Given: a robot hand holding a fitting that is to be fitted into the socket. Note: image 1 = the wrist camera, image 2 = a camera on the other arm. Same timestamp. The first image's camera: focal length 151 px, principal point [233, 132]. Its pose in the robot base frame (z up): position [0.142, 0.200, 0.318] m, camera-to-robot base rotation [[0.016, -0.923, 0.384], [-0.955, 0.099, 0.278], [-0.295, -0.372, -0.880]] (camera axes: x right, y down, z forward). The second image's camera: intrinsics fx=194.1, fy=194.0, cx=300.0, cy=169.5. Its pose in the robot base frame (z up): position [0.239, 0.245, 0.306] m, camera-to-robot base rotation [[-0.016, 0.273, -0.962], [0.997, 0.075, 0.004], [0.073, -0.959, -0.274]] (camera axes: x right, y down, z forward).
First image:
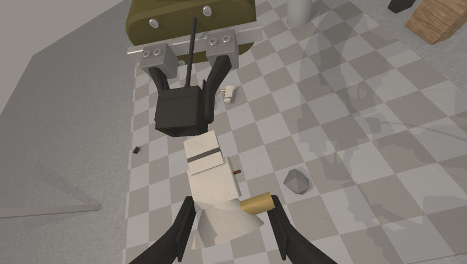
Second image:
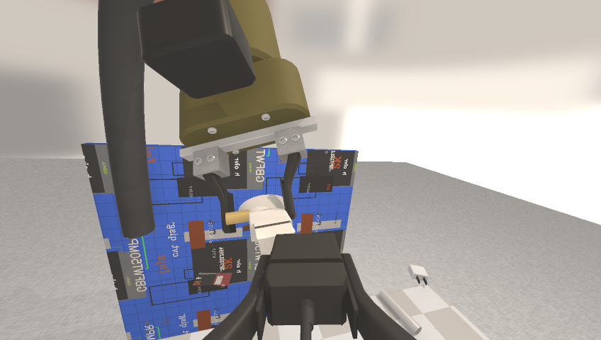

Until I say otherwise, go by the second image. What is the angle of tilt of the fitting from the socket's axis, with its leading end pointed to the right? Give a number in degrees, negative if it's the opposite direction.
17.6

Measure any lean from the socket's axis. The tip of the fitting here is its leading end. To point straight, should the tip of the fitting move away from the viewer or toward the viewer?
away

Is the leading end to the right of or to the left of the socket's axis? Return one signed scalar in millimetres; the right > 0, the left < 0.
-12

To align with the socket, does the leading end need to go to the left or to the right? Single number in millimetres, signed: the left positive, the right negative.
-12

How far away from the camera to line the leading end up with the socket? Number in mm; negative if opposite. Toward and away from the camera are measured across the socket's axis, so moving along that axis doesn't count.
-1
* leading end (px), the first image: [202, 138]
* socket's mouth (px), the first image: [182, 131]
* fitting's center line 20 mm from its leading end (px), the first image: [212, 175]
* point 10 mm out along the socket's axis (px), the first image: [181, 149]
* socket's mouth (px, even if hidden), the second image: [305, 252]
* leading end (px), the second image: [277, 246]
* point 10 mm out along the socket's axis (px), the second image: [305, 239]
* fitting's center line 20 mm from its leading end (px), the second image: [270, 225]
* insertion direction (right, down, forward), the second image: [-0.01, 0.19, -0.98]
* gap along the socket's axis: 4 mm
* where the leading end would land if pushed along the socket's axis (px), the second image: [276, 252]
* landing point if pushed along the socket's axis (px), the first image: [202, 130]

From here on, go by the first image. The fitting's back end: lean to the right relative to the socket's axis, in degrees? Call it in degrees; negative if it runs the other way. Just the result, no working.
16.0
